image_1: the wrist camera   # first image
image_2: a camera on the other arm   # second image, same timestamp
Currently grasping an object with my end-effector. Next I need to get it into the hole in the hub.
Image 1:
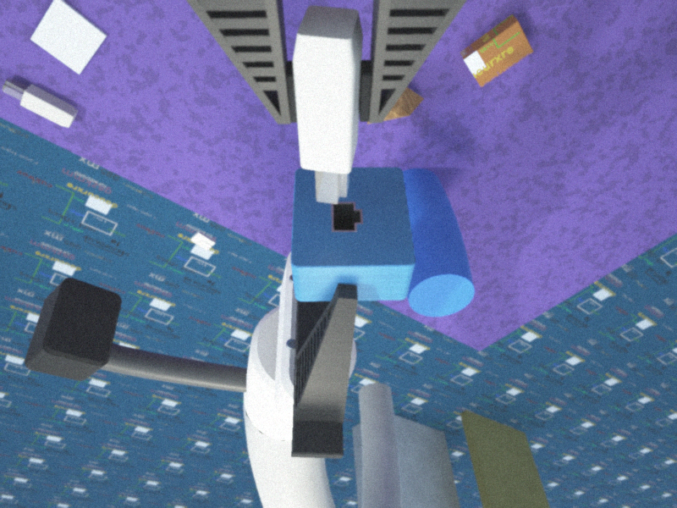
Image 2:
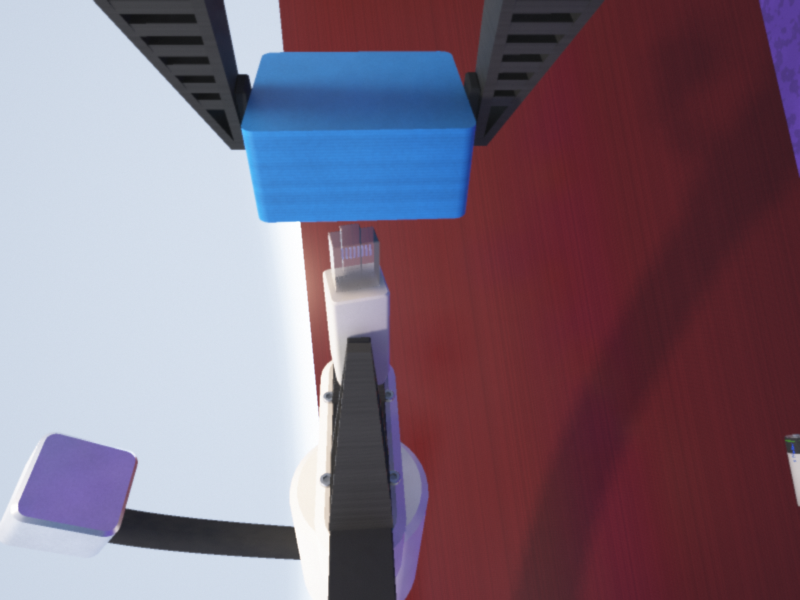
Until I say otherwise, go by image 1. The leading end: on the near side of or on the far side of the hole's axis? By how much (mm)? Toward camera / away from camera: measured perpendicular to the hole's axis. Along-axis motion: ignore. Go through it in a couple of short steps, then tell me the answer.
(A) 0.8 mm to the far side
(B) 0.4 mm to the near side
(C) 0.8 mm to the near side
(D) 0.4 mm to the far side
Image 1: leading end at (330, 190), hole at (343, 216)
Image 2: leading end at (353, 236), hole at (354, 178)
Let g be the gap along the axis, d the offset away from image 1's camera, and s the offset to the right in image 1
s ≈ -4.5 mm
In image 1 it looks 8.3 mm out along the axis: 0.65 g + 0.76 d + 0.02 s = 8.3
In image 2 it looks -0.8 mm across the axis (right is positive): 1.0 d - 0.01 s = -0.8
Solving: g = 13.9 mm, d = -0.8 mm
So: C

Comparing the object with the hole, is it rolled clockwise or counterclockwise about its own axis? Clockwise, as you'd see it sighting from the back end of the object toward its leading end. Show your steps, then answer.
Across its leading end, its midline runs from (316, 188) to (344, 191)
Matched to the hole, that would run from (316, 190) to (344, 189)
So it's rolled about 11° clockwise
So: Clockwise

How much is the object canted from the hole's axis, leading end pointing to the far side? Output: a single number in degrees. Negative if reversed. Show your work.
Leading end at (330, 190)
50 mm back along its center line: (328, 37)
If it were straight, that would be at (328, 37)
The difference has a component of 0.0 px to the near side
At about 2.33 px/mm, that's 0.0 / 2.33 = 0.0 mm
Its back end leans asin(0.0 / 50) = 0° that way
So: 0
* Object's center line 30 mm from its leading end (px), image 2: (357, 320)
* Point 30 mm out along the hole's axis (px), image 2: (358, 273)
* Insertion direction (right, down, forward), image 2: [0.02, -0.72, -0.69]
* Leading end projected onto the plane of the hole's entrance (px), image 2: (351, 188)
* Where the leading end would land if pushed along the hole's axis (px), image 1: (330, 218)

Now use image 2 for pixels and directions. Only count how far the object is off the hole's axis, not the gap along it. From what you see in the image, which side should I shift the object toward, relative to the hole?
The right

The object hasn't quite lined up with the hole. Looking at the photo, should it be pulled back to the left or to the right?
It should be pulled back to the right.
